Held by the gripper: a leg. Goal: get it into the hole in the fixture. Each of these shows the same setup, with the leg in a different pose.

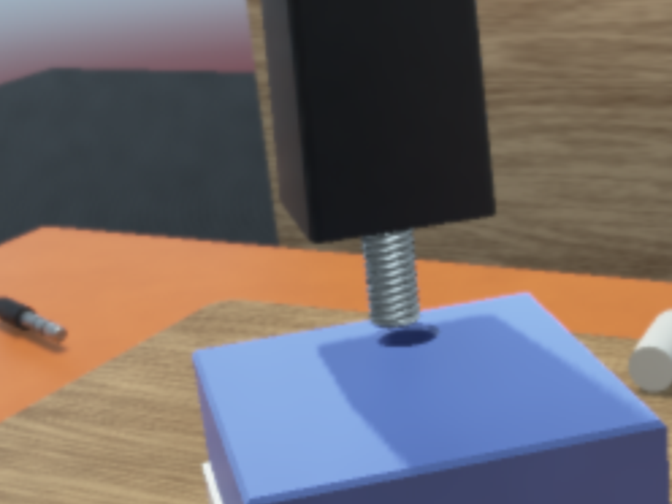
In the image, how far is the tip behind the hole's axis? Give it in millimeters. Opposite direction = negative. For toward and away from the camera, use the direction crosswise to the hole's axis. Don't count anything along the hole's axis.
1
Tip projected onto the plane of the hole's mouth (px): x=396, y=333
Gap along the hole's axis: 3 mm

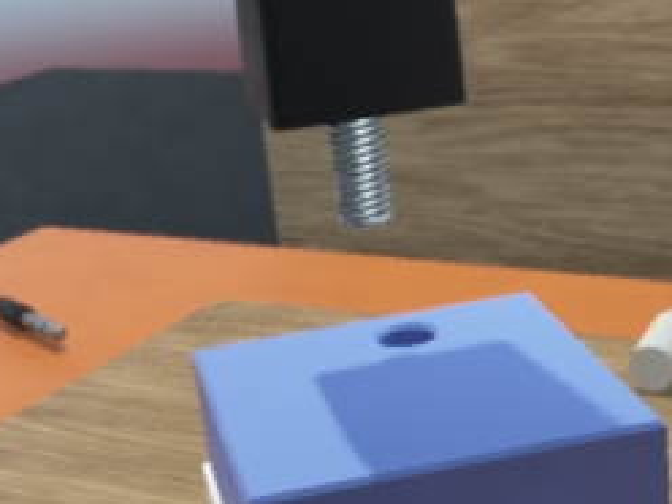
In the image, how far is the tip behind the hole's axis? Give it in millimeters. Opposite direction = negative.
-1
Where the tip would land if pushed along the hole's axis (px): x=378, y=339
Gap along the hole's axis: 23 mm

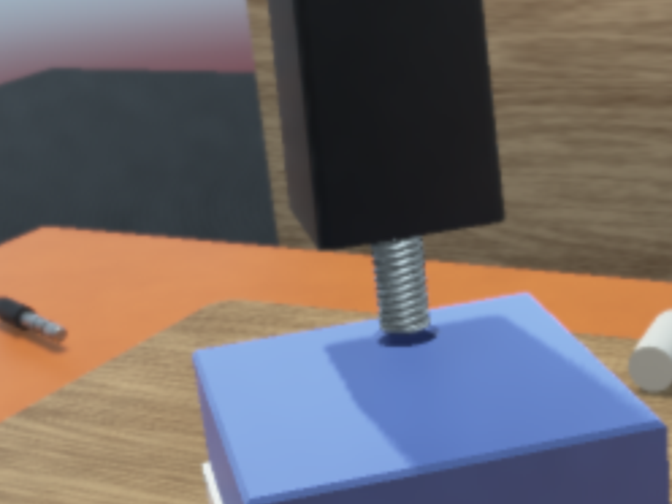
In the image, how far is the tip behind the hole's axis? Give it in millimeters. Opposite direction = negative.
0
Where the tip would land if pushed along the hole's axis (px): x=406, y=334
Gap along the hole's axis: 2 mm

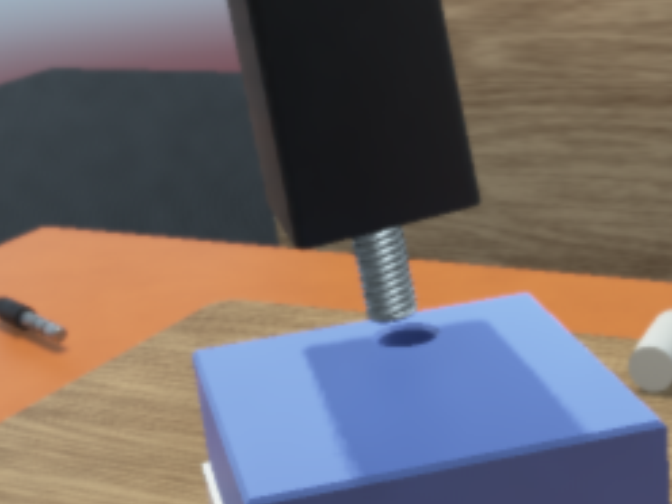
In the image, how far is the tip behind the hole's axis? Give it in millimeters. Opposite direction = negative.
1
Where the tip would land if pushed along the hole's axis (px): x=394, y=333
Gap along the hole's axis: 4 mm

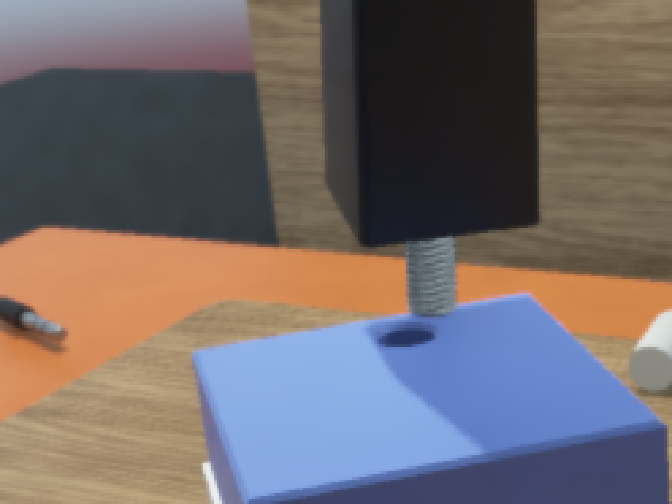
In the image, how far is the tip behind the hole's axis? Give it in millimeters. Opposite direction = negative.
12
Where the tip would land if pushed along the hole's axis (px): x=432, y=310
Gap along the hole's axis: 1 mm

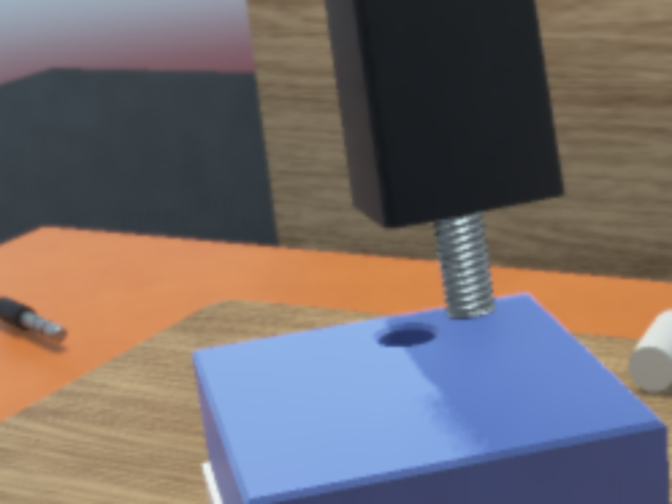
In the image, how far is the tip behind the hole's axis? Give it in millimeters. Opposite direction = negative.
7
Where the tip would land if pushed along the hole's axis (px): x=471, y=316
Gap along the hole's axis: 1 mm
